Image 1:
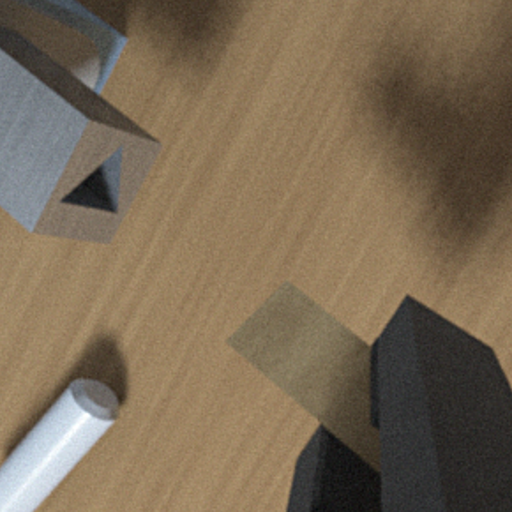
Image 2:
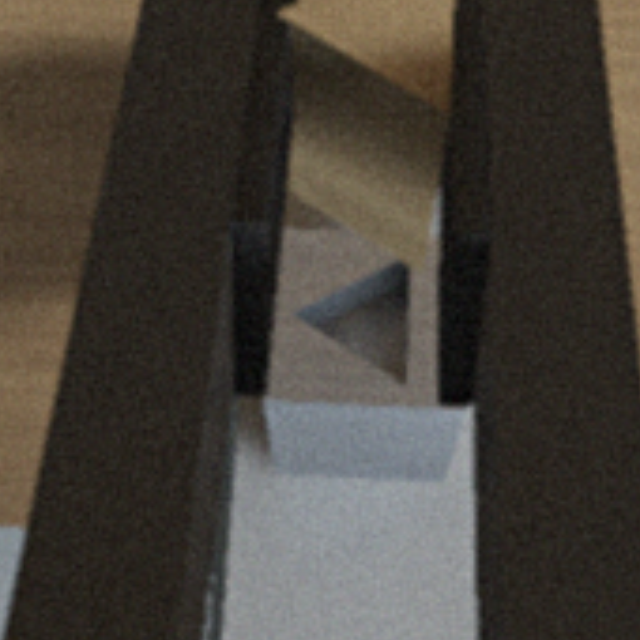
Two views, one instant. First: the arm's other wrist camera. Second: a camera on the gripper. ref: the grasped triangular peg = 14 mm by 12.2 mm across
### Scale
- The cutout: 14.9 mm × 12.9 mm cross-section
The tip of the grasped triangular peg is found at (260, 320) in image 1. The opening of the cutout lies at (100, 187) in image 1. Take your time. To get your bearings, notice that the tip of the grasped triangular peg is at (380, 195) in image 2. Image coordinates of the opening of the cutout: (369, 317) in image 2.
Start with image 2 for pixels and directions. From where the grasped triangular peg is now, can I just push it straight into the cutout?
Yes. It's lined up and straight, so push it straight in.
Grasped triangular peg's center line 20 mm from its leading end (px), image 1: (351, 395)
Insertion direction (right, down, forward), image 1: [-0.74, -0.60, 0.29]
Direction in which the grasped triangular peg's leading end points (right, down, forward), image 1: [-0.74, -0.60, 0.29]
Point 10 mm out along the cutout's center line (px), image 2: (371, 291)
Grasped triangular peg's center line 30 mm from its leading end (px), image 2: (391, 59)
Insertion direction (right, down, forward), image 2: [-0.02, 0.39, 0.92]
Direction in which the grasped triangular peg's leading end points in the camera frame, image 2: [-0.02, 0.39, 0.92]
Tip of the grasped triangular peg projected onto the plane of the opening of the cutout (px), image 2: (371, 317)
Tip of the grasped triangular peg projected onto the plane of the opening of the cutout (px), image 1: (100, 188)
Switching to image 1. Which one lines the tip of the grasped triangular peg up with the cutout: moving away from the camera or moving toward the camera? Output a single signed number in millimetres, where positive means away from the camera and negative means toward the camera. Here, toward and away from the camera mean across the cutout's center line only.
-0.1
